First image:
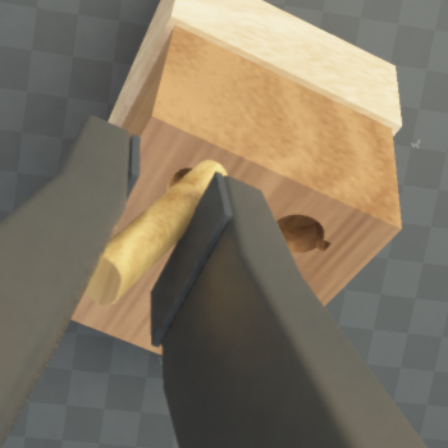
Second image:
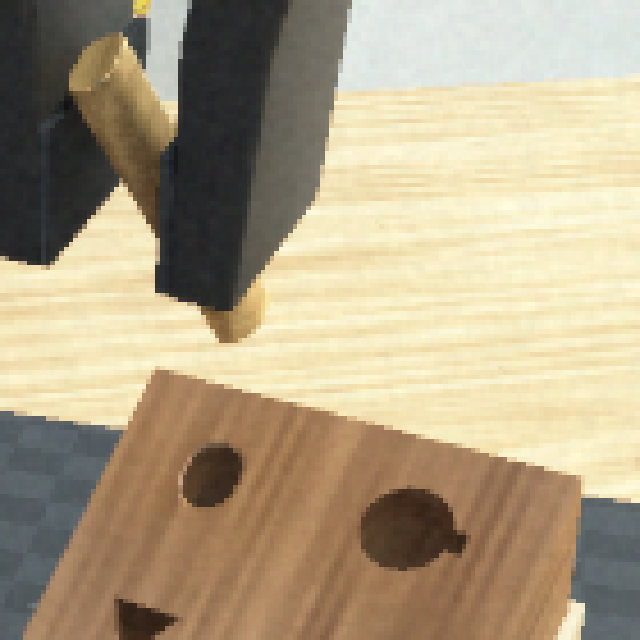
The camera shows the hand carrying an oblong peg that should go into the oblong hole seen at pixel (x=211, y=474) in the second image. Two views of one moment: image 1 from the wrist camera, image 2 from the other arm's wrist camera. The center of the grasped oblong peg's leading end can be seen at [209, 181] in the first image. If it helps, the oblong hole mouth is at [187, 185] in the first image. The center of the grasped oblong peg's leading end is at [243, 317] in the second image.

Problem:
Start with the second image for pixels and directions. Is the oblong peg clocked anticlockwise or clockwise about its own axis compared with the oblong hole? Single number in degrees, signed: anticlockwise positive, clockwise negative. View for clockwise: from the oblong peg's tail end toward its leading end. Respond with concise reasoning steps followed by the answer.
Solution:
Across its leading end, its midline runs from [220, 322] to [267, 311]
Matched to the oblong hole, that would run from [222, 318] to [265, 316]
So it's rolled about 11° anticlockwise
Answer: 11
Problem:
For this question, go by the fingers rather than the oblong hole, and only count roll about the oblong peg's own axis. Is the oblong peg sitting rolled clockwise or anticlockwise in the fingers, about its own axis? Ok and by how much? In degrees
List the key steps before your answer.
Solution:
Across its leading end, its midline runs from [220, 322] to [267, 311]
Square in the fingers, that would run from [221, 319] to [265, 315]
So it's rolled about 10° anticlockwise
Answer: anticlockwise, 10°
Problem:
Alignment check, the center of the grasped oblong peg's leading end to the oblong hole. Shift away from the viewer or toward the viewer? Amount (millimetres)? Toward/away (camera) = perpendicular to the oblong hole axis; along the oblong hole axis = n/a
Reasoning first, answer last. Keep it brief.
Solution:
The second image: leading end at [243, 317], oblong hole at [211, 474]
The first image: leading end at [209, 181], oblong hole at [187, 185]
Let g be the gap along the axis, d the offset away from the second image's camera, and s the offset to the right in the second image
s ≈ 6.9 mm
In the second image it looks 16.4 mm out along the axis: 0.53 g + 0.85 d - 0.02 s = 16.4
In the first image it looks -1.4 mm out along the axis: 0.66 g - 0.72 d - 0.19 s = -1.4
Solving: g = 12.6 mm, d = 11.6 mm
Answer: toward, 11.6 mm
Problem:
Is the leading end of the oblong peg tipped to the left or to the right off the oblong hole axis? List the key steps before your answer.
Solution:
Leading end at [243, 317]
30 mm back along its center line: [125, 114]
If it were straight, that would be at [215, 140]
The difference has a component of 85.2 px to the left
At about 9.89 px/mm, that's 85.2 / 9.89 = 8.6 mm
Its tail end leans asin(8.6 / 30) = 17° that way, so its leading end points to the right
Answer: right
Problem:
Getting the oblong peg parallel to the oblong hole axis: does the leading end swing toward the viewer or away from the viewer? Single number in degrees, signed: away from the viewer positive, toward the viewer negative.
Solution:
18
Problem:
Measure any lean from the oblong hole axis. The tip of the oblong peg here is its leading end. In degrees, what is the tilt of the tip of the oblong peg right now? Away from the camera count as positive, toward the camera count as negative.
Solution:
-18°
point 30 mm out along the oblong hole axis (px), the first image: [166, 301]
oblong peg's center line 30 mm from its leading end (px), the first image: [125, 259]
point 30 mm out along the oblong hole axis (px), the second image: [180, 326]
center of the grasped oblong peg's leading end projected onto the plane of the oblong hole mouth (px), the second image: [253, 379]
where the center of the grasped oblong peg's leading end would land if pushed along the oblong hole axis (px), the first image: [216, 137]
